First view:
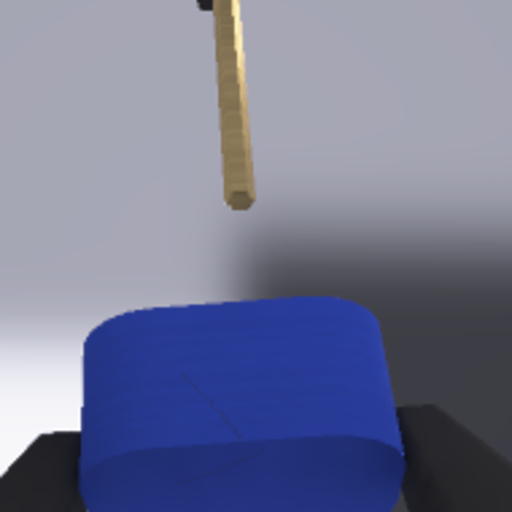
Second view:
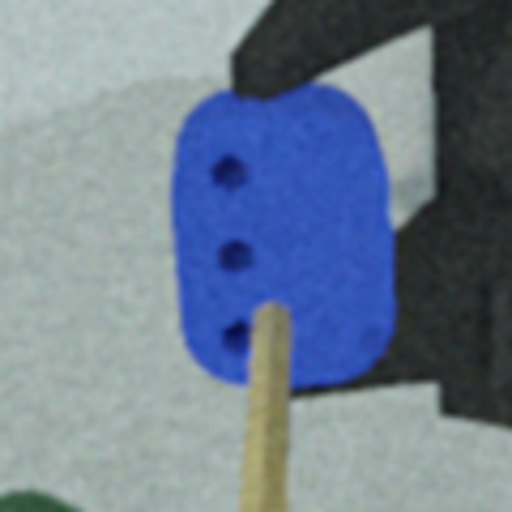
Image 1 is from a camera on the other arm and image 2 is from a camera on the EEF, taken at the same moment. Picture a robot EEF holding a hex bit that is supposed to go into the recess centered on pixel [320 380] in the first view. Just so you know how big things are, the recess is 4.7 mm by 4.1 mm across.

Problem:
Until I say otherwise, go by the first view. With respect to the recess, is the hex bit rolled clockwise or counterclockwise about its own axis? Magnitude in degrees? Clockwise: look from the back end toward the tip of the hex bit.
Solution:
Unclear from this view: somewhere between 13° clockwise and 15° counterclockwise. A closer look or another angle would help.

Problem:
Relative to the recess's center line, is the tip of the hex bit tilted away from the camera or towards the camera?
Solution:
towards

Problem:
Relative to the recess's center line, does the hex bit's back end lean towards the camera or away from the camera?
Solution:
away

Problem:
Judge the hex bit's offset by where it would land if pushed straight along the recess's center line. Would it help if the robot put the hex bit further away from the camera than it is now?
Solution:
Yes

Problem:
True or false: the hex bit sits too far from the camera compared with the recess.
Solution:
False
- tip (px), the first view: (240, 202)
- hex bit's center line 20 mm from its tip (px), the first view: (232, 99)
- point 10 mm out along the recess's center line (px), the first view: (310, 309)
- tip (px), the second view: (273, 318)
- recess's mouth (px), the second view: (230, 174)
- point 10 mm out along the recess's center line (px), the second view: (229, 202)
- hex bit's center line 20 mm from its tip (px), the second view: (269, 401)
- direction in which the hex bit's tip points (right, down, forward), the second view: [0.11, -0.35, 0.93]
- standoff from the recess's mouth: 25.1 mm
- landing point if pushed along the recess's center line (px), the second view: (268, 235)
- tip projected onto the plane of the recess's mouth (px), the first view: (256, 368)

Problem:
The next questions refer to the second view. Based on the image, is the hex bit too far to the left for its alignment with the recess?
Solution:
No

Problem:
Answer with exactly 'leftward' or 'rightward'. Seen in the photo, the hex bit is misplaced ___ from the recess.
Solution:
rightward
